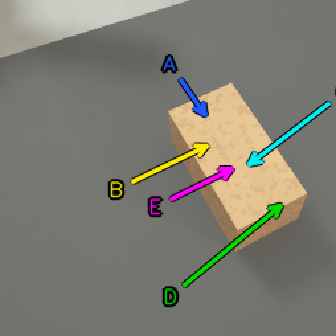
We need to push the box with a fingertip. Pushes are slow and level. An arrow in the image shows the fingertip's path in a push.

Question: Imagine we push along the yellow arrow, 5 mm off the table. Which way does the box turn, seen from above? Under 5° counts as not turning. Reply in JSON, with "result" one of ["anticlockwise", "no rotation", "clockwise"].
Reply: {"result": "clockwise"}

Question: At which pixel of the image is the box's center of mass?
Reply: (233, 164)
